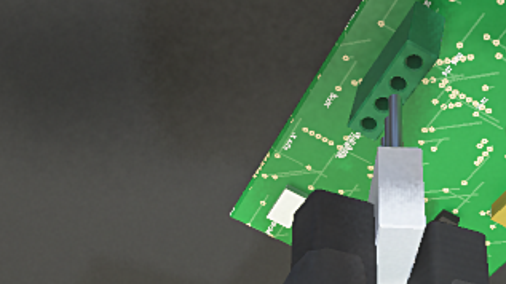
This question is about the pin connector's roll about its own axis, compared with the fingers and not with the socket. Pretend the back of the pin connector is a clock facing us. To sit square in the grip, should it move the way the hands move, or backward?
It should move the way the hands move, 22°.
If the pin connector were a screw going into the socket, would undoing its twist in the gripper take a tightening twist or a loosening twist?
It would take a tightening twist of 22 degrees.
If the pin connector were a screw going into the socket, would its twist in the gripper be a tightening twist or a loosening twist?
It would be a loosening twist of 22 degrees.
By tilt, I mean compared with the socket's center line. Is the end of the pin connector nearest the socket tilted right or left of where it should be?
left
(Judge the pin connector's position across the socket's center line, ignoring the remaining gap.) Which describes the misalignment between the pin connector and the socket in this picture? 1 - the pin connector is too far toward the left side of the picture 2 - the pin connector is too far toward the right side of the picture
2
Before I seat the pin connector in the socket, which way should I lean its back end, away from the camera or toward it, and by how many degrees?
Toward the camera, by 12 degrees.
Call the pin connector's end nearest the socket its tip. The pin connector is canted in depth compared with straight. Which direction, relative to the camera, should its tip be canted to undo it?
Away from the camera
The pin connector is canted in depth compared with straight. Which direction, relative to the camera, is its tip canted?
Toward the camera
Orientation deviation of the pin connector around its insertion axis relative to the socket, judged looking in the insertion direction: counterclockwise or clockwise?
counterclockwise
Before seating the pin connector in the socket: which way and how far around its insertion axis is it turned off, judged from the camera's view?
counterclockwise 22°
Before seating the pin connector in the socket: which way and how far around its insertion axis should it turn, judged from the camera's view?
clockwise 22°
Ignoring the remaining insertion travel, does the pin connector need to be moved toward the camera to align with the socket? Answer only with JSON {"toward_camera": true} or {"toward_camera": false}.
{"toward_camera": false}
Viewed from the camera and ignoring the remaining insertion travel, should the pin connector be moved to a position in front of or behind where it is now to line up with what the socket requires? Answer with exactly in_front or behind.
behind
